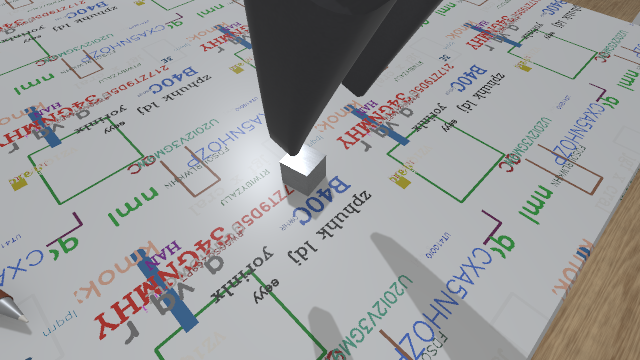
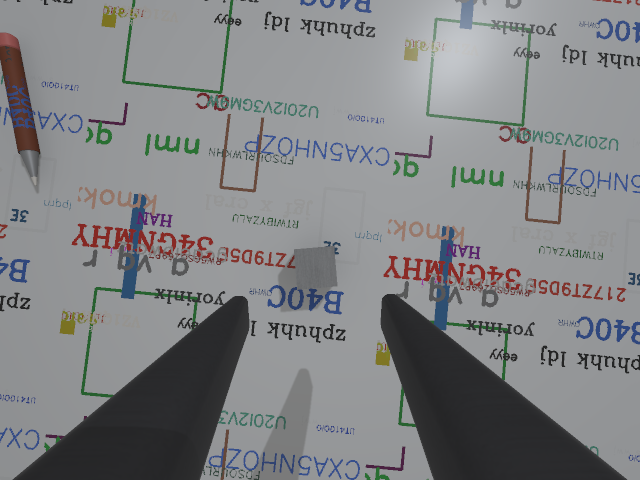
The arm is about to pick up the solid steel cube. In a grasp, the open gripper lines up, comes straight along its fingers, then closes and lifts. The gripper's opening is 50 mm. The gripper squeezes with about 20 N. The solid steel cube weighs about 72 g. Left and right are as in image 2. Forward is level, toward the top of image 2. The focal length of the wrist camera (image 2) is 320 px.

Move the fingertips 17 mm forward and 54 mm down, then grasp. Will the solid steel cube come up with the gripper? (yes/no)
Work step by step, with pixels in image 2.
Open fingertips: [269, 263] and [360, 262]
Their height above the table: 11 mm
Way in: clear.
The fingers overlap it by 14 mm from their tips.
Width at the pads: 21 mm
Once gripped, the pads press on it head-on.
Weight: about 72 g
Center of mass: [315, 266]
The pads can hold that.
Answer: yes
